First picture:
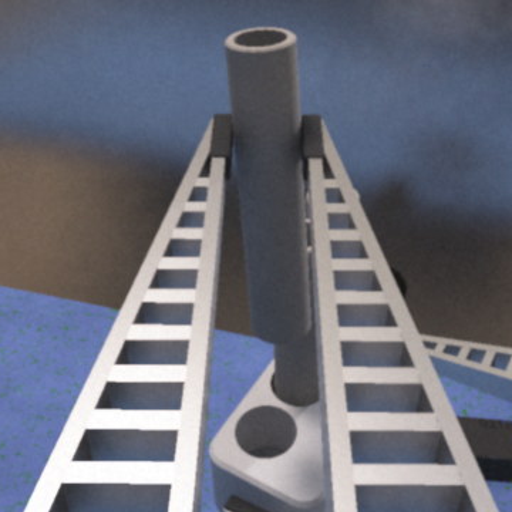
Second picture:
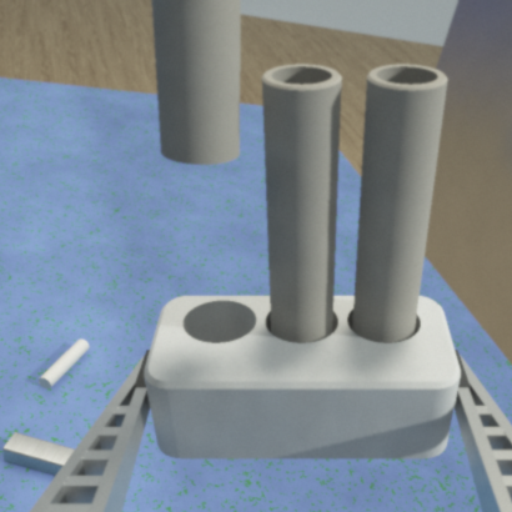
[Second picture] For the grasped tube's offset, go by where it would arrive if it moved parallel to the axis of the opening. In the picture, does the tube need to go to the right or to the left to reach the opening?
It needs to go to the right.

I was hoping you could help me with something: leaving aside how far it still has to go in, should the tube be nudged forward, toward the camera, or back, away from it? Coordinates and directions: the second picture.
back

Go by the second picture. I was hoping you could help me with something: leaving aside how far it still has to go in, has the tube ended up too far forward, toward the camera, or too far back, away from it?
forward

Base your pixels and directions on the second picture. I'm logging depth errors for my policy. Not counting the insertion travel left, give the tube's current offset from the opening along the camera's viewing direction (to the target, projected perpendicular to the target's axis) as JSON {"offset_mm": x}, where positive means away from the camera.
{"offset_mm": -6.6}

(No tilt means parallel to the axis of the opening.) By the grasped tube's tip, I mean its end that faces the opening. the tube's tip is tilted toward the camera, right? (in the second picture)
yes

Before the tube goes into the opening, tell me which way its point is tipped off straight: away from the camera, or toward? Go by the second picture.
Toward

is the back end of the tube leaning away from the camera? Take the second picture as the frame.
yes

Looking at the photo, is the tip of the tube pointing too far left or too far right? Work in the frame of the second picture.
It's pointing too far left.
